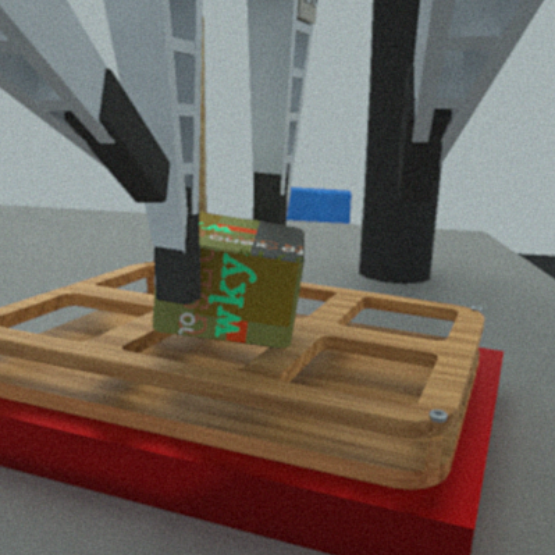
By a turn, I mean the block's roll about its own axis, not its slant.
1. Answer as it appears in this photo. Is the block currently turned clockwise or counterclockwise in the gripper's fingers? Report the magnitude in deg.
23.5° counterclockwise
